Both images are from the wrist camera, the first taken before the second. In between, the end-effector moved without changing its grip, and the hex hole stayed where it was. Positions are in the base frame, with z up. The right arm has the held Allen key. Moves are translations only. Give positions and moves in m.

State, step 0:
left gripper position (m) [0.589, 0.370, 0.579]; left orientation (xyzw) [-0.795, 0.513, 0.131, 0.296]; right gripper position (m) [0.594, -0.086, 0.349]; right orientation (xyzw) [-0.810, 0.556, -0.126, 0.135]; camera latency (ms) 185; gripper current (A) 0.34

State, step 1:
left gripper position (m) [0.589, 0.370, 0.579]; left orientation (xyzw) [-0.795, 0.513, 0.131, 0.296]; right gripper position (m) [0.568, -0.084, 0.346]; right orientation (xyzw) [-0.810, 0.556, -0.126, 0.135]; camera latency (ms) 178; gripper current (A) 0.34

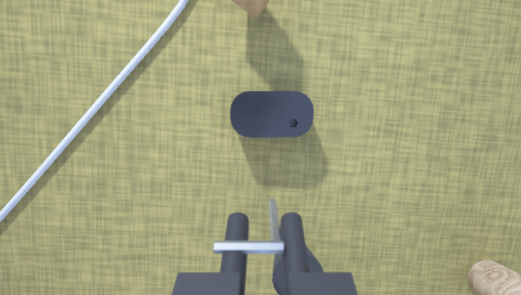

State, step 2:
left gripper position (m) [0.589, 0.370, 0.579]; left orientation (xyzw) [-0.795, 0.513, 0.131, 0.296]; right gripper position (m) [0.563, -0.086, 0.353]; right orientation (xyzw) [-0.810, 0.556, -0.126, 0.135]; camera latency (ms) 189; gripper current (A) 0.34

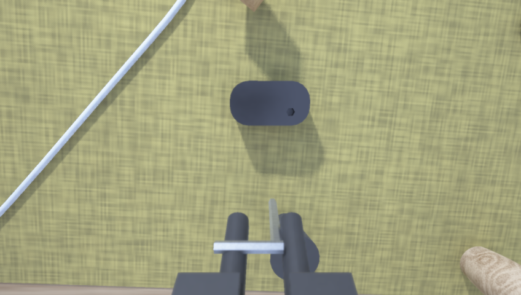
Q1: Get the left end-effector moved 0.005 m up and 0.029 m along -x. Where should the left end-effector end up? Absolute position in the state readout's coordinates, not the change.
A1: [0.560, 0.370, 0.584]
